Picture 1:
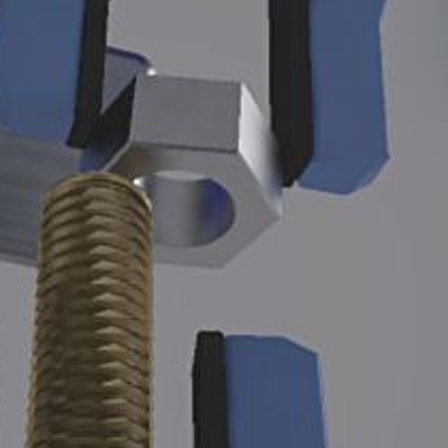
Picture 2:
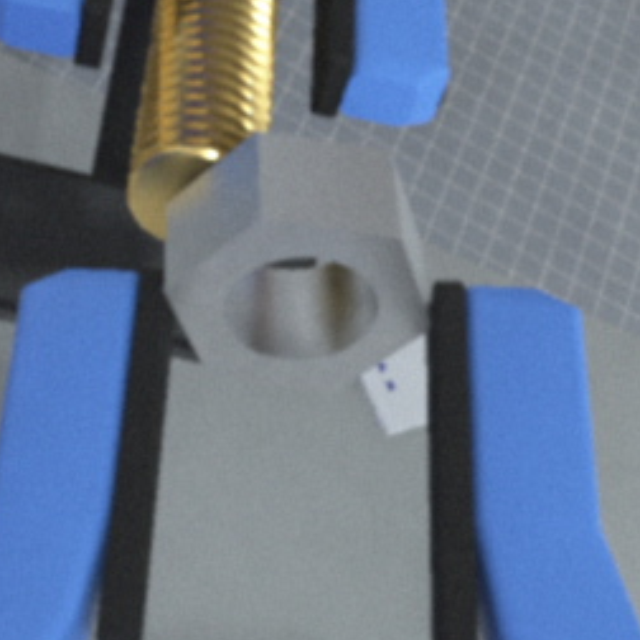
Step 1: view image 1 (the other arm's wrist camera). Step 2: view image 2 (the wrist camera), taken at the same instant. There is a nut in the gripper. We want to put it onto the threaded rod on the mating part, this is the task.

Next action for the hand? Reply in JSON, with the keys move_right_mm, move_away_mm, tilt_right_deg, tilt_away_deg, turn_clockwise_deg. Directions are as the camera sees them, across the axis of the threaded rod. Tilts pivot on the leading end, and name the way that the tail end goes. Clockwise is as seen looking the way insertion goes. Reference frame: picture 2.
{"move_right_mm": -7.2, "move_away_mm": -0.1, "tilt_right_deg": -4, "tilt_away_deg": -1, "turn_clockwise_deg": 0}
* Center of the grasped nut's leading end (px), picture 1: (177, 210)
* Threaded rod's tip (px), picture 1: (97, 207)
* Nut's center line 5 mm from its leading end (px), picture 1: (181, 169)
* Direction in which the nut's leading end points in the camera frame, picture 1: [-0.09, 0.81, -0.59]
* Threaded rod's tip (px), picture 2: (194, 202)
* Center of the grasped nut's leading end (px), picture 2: (295, 220)
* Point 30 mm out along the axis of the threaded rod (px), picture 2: (152, 562)
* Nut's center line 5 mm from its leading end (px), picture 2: (298, 272)
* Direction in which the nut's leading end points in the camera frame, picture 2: [-0.04, -0.74, 0.67]
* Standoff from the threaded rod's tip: 1 mm
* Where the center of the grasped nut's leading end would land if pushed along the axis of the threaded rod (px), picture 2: (296, 212)
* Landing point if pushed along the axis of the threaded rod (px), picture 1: (177, 218)
